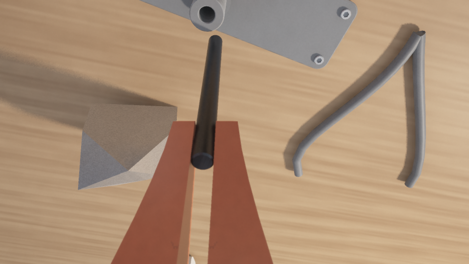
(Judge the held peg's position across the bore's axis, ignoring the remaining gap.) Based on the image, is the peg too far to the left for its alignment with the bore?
No

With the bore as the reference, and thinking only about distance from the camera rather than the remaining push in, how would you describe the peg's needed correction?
Closer to the camera

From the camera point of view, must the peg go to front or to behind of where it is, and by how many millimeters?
To front, 8.9 mm
